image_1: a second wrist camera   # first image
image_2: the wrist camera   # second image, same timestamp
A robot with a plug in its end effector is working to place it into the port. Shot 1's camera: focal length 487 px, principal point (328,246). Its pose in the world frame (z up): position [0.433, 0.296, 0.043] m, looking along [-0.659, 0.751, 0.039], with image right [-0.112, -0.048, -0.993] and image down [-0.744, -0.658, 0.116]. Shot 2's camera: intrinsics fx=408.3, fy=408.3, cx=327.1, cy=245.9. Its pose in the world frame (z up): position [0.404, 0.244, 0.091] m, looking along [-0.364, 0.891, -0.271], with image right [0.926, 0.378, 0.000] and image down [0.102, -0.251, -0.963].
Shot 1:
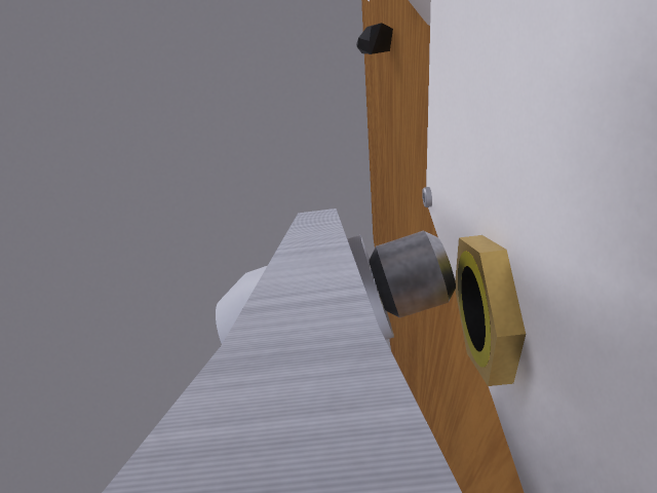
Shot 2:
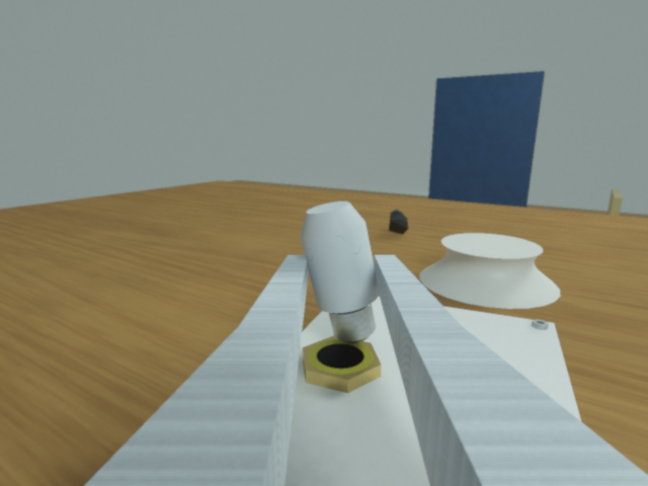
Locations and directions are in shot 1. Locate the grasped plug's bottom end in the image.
(446,262)

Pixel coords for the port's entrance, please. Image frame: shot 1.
(472,308)

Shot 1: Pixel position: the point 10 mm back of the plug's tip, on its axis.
(396,278)

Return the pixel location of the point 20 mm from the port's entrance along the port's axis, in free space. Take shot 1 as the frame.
(361,320)

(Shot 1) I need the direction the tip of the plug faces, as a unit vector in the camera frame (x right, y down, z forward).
[0.94, -0.32, -0.10]

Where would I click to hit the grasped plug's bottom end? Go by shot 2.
(355,335)

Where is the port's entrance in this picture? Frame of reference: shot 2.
(340,355)

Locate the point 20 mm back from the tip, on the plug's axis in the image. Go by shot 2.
(344,281)

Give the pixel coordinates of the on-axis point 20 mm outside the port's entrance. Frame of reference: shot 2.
(340,297)

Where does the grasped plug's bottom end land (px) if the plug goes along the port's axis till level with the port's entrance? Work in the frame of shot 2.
(355,341)

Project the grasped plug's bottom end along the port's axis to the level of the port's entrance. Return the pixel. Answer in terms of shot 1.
(458,261)

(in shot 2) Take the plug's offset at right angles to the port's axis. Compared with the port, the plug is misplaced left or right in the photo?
Right

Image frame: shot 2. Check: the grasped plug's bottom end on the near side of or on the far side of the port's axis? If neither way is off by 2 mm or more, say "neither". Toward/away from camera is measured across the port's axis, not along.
Far side

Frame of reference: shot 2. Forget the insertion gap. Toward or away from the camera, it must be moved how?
Toward the camera

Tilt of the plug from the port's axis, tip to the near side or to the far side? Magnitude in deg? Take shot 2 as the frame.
1° to the far side

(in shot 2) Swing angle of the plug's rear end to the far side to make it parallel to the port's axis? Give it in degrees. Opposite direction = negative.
+1

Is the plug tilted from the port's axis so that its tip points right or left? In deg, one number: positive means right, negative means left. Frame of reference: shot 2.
+12

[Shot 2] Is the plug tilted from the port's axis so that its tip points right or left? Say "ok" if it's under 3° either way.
Right

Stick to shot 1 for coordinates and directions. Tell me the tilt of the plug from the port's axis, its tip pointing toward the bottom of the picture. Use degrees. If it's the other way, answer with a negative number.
-11

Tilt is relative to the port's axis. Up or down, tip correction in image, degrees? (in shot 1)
Down 11°
